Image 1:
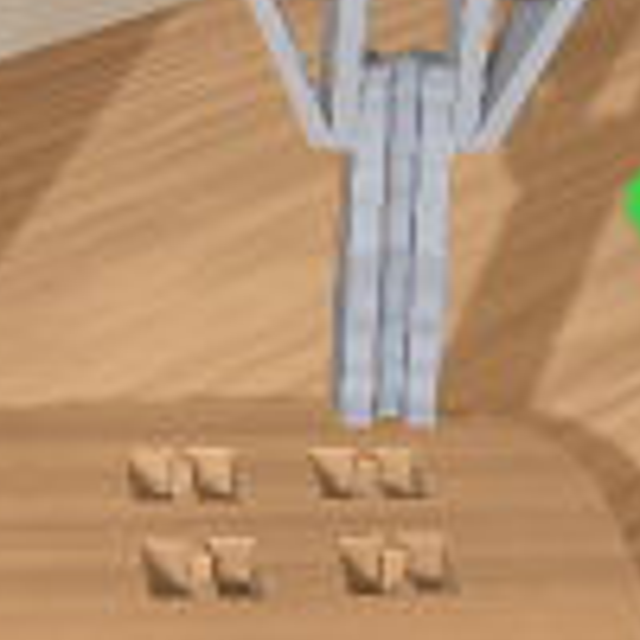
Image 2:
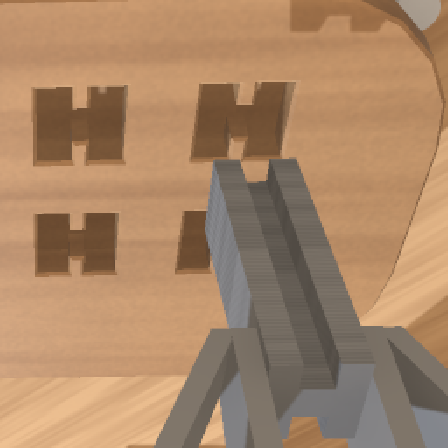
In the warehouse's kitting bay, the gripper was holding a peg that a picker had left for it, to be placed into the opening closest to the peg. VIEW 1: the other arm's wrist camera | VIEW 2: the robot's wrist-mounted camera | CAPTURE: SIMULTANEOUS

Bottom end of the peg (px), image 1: (381, 410)
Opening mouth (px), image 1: (370, 472)
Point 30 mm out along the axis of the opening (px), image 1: (389, 183)
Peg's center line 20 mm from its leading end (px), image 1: (391, 203)
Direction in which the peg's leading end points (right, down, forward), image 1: [-0.07, 0.92, 0.38]
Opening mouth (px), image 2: (243, 123)
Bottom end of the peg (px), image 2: (249, 194)
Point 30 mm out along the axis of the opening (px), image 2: (284, 322)
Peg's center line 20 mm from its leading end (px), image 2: (284, 307)
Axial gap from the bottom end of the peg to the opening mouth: 8.3 mm
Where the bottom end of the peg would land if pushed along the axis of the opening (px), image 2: (239, 146)
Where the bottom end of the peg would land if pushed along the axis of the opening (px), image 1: (375, 487)

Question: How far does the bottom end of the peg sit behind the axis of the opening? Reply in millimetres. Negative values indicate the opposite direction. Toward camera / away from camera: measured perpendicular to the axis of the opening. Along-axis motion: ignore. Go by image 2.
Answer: 3.0

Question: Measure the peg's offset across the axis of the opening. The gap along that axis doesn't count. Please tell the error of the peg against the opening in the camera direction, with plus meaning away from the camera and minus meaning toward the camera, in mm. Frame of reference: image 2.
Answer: +3.0 mm

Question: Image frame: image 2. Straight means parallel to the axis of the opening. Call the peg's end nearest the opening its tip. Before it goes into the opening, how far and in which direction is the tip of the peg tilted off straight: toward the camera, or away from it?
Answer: 8° away from the camera

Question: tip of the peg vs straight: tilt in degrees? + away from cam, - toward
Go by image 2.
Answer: +8°

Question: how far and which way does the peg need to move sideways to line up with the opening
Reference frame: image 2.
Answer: 0.9 mm right

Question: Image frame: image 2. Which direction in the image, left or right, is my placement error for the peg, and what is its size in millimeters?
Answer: Left, 0.9 mm

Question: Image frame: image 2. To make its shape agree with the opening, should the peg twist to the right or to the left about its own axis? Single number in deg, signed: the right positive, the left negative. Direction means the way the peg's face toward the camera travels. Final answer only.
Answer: 0

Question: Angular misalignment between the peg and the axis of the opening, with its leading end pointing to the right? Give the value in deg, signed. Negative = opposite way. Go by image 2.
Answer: -3

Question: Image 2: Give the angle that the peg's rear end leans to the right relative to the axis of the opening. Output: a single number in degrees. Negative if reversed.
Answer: 3

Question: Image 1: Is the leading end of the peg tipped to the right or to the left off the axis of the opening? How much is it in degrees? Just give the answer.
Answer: Right, 1°
